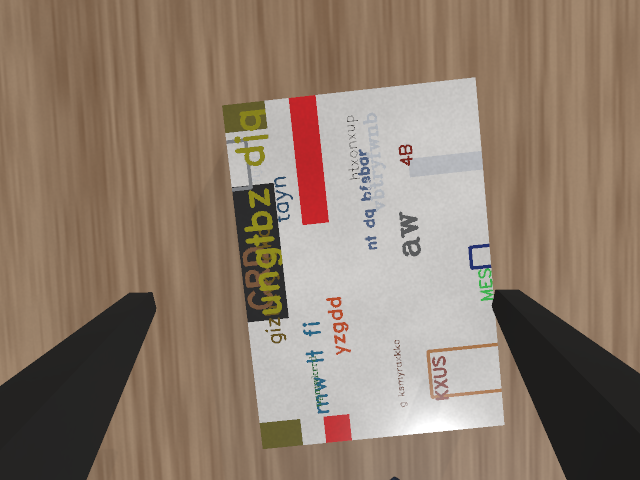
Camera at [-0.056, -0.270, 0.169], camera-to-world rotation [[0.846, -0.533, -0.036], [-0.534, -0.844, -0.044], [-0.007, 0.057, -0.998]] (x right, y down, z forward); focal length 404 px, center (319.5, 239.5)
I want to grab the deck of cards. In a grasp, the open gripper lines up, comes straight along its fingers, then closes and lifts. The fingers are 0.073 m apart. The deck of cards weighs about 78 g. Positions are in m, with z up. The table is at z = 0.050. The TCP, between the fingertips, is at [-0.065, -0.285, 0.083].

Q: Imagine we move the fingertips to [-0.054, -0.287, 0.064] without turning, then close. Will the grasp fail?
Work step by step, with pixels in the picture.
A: Open fingertips: [223, 272] and [503, 270]
Their height above the table: 0.014 m
Way in: clear.
The fingers overlap it by 0.005 m from their tips.
Width at the pads: 0.063 m
Once gripped, the pads press on it about 5° from head-on.
Weight: about 78 g
Center of mass: [362, 264]
The pads can hold that.
Answer: No.
